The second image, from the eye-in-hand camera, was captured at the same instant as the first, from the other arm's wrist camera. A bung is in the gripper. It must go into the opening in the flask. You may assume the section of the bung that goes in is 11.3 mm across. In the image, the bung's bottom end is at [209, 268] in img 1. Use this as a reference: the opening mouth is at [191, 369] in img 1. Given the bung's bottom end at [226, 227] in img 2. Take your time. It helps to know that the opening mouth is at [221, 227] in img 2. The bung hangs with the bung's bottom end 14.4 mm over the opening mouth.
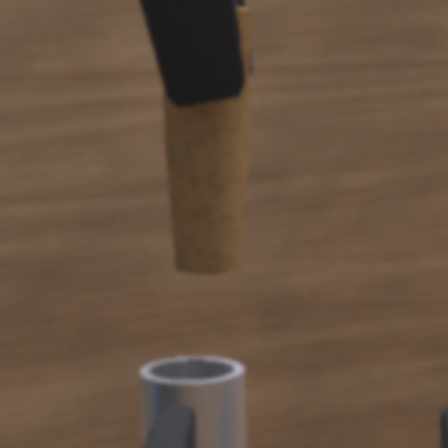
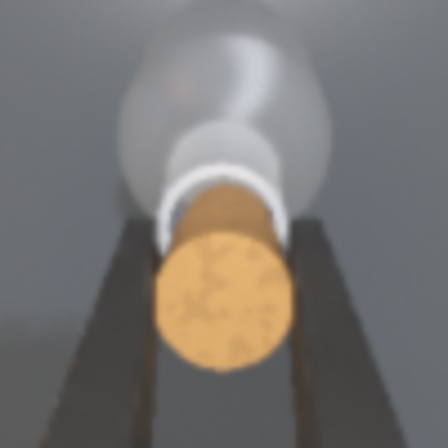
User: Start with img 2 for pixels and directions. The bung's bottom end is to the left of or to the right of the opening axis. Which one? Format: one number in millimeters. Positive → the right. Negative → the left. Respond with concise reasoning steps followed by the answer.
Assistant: Tip at [226, 227], opening at [221, 227]
Gap along the axis ≈ 14.4 mm
Pushed straight in, it lands at [227, 202]
Its miss has a component of 5.3 px to the right
Scale that way ≈ 8.95 px/mm
Offset = 5.3 / 8.95 = 0.6 mm
Answer: 0.6
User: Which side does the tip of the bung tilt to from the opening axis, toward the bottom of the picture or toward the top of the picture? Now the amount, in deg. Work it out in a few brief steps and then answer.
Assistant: Tip at [226, 227]
30 mm back along its center line: [223, 290]
If it were straight, that would be at [225, 293]
The difference has a component of 3.5 px toward the top of the picture
At about 11.11 px/mm, that's 3.5 / 11.11 = 0.3 mm
Its tail end leans asin(0.3 / 30) = 1° that way, so its tip points toward the bottom of the picture
Answer: 1 deg down
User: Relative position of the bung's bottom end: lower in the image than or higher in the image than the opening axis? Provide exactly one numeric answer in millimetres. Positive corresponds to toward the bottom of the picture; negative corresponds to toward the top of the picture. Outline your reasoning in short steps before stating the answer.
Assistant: Tip at [226, 227], opening at [221, 227]
Gap along the axis ≈ 14.4 mm
Pushed straight in, it lands at [227, 202]
Its miss has a component of 25.0 px toward the top of the picture
Scale that way ≈ 8.79 px/mm
Offset = 25.0 / 8.79 = 2.8 mm
Answer: -2.8
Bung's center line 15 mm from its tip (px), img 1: [207, 157]
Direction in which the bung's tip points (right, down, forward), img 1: [0.00, 0.96, 0.27]
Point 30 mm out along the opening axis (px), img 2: [220, 288]
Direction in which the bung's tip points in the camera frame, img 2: [0.01, -0.18, 0.98]
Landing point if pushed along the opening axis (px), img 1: [212, 370]
